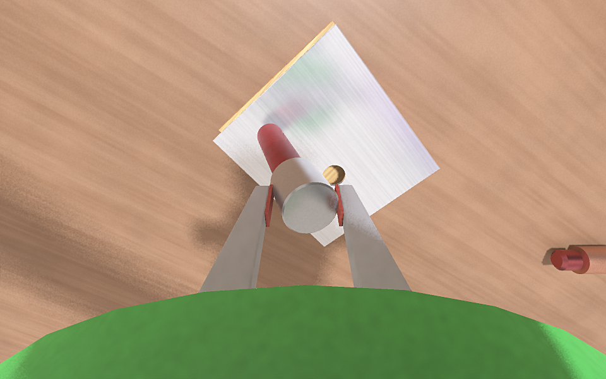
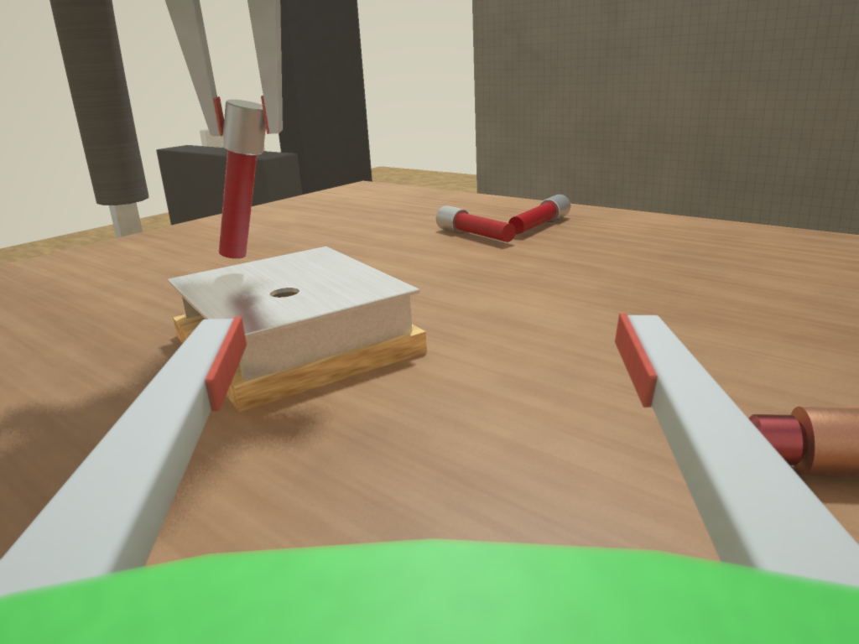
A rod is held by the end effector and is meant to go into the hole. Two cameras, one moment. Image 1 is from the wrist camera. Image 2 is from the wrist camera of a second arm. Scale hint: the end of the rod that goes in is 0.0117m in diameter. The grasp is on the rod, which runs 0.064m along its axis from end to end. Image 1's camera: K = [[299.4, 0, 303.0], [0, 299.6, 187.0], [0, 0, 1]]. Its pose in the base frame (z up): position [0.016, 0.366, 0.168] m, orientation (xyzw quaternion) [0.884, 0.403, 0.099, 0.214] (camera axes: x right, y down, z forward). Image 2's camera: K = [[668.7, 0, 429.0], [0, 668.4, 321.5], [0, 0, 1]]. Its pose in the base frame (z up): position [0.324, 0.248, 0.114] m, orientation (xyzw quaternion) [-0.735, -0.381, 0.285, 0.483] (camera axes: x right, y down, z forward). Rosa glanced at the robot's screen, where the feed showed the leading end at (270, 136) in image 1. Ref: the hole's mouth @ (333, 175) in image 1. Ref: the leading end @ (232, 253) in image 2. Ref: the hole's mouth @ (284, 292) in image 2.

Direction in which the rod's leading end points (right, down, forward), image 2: [-0.21, 0.88, 0.41]
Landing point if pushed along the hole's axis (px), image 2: (235, 274)

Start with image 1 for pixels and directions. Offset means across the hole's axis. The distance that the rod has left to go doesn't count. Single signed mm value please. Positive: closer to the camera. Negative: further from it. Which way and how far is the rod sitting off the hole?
24.7

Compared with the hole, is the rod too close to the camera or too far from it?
Too close
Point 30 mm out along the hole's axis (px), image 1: (340, 205)

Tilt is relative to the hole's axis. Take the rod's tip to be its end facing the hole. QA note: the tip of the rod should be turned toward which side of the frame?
Right
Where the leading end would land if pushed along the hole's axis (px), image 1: (271, 130)
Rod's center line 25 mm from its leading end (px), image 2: (237, 198)
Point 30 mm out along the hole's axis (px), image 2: (274, 219)
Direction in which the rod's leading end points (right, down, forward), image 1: [-0.27, -0.46, 0.85]
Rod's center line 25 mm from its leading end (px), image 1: (281, 156)

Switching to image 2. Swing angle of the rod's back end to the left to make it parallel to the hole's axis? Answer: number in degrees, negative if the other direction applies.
13.8

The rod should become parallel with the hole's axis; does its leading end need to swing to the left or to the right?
Right
